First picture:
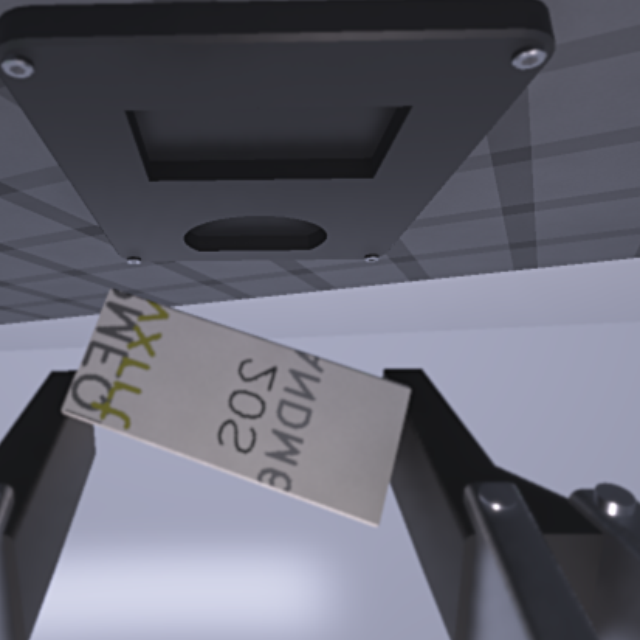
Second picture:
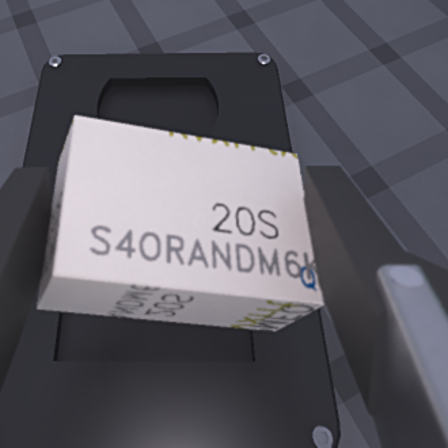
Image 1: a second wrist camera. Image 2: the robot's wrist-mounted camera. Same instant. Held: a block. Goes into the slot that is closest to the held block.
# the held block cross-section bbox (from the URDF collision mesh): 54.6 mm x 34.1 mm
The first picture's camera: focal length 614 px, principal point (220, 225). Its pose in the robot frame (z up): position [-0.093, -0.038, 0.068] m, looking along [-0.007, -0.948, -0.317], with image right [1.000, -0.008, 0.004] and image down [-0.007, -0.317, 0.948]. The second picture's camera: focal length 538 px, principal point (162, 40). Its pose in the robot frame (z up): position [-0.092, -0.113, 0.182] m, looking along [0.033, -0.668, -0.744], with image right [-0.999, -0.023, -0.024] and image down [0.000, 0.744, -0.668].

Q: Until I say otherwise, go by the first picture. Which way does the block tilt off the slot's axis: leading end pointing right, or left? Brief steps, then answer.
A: Leading end at (253, 348)
20 mm back along its center line: (221, 449)
If it were straight, that would be at (255, 455)
The difference has a component of 34.0 px left
At about 5.26 px/mm, that's 34.0 / 5.26 = 6.5 mm
Its rear end leans asin(6.5 / 20) = 19° that way, so its leading end points right
So: Right
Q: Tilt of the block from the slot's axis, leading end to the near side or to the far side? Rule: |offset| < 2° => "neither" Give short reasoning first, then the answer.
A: If it were straight, the block would be seen about 83° from end-on
It's seen about 82° from end-on
Its rear end leans 83 - 82 = 1° to the near side, so its leading end points to the far side
So: neither
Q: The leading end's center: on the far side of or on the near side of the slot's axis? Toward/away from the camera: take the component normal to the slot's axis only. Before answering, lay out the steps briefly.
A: The first picture: leading end at (253, 348), slot at (263, 148)
The second picture: leading end at (162, 243), slot at (154, 292)
Let g be the gap along the axis, d the offset away from the first picture's camera, and s the offset to the right in the first picture
s ≈ -3.3 mm
In the first picture it looks 39.6 mm out along the axis: 0.9 g + 0.43 d + 0.01 s = 39.6
In the second picture it looks 10.5 mm out along the axis: 0.29 g + 0.95 d + 0.09 s = 10.5
Solving: g = 45.2 mm, d = -2.4 mm
So: Near side
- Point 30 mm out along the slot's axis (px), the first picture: (267, 277)
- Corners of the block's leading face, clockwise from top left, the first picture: (113, 288), (408, 386), (367, 398), (140, 321)
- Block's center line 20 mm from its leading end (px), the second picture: (190, 209)
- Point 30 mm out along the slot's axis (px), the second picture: (150, 256)
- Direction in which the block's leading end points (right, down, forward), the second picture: [-0.30, 0.63, 0.72]
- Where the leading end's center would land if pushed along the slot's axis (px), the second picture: (165, 301)
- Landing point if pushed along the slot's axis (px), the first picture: (249, 144)
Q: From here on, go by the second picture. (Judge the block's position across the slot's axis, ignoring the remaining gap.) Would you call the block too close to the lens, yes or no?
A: Yes
